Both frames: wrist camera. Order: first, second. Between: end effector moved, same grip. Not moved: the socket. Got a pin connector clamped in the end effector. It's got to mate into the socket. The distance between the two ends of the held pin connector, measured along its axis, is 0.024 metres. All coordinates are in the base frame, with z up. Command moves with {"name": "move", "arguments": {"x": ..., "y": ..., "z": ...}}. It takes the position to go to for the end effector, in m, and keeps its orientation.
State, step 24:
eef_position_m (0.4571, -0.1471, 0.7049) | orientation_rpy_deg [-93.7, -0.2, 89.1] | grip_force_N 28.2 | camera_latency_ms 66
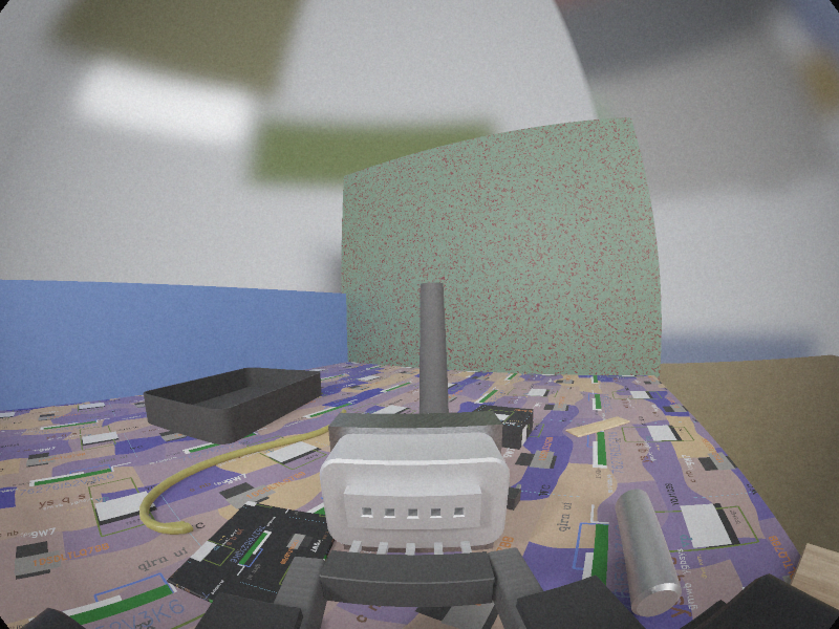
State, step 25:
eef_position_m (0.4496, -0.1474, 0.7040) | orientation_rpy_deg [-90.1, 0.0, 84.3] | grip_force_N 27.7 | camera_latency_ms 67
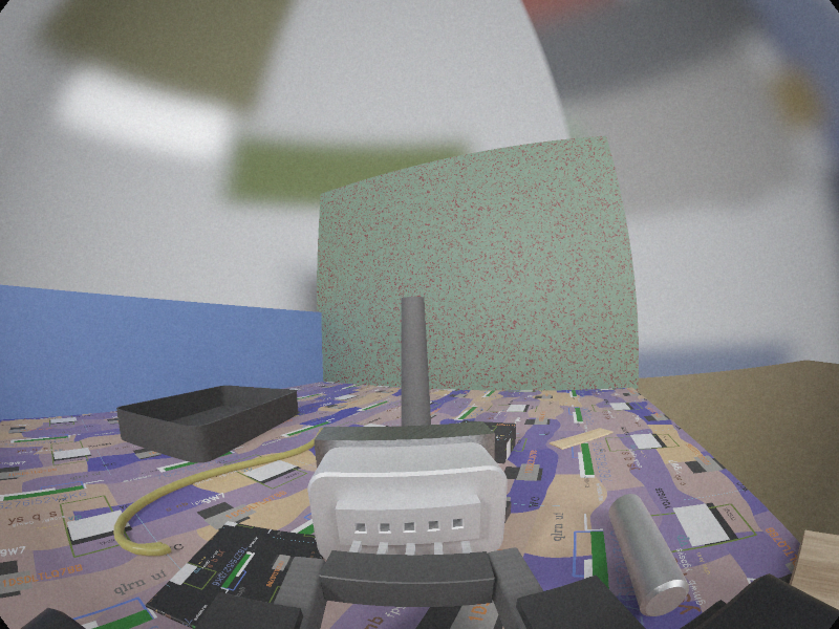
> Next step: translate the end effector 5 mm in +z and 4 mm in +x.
{"name": "move", "arguments": {"x": 0.4536, "y": -0.1474, "z": 0.7090}}
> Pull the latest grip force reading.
27.7 N
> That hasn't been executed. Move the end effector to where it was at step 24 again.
{"name": "move", "arguments": {"x": 0.4571, "y": -0.1471, "z": 0.7049}}
